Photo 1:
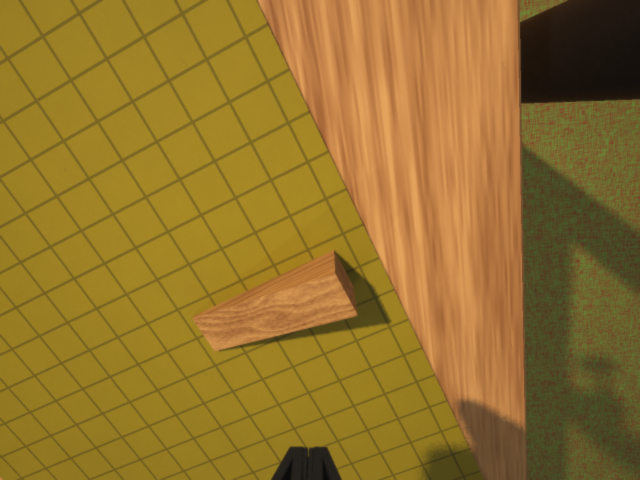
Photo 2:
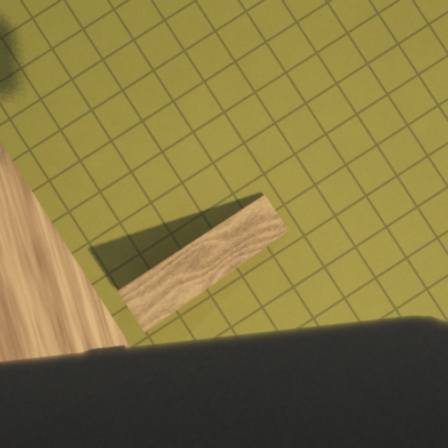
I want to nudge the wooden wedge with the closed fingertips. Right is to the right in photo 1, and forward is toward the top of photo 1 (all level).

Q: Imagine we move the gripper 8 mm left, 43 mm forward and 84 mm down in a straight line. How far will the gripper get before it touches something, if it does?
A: All the way
